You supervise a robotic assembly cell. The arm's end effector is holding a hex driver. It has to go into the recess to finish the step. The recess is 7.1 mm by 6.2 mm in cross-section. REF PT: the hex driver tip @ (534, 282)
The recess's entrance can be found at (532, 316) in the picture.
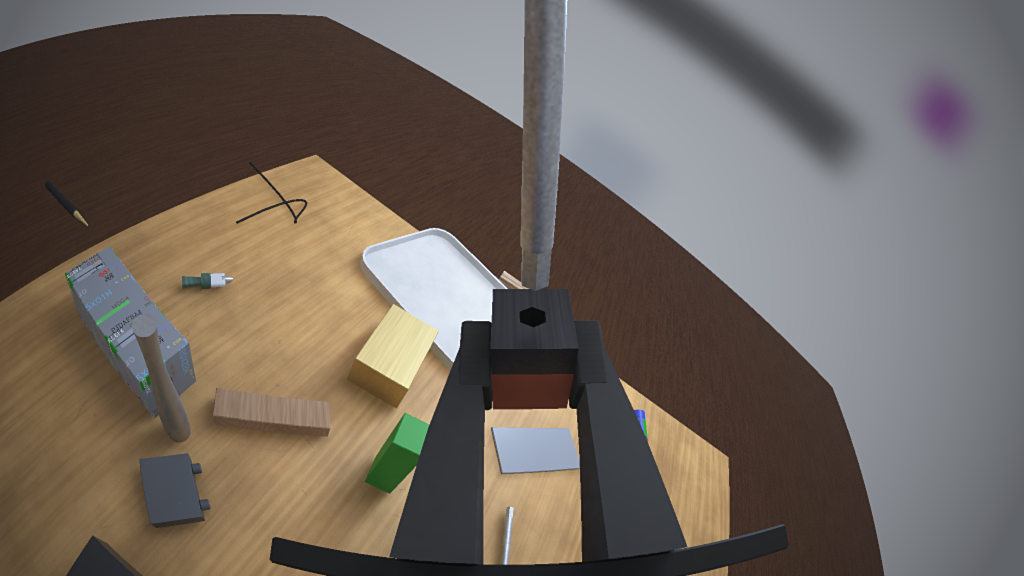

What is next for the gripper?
It's lined up and straight, so slide it straight in.
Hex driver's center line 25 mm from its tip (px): (540, 177)
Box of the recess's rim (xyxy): [519, 307, 546, 326]
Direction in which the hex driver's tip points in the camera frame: [0.00, 0.77, 0.63]
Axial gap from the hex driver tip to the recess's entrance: 10.4 mm
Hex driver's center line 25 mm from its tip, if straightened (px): (540, 177)
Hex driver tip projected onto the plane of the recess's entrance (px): (532, 316)
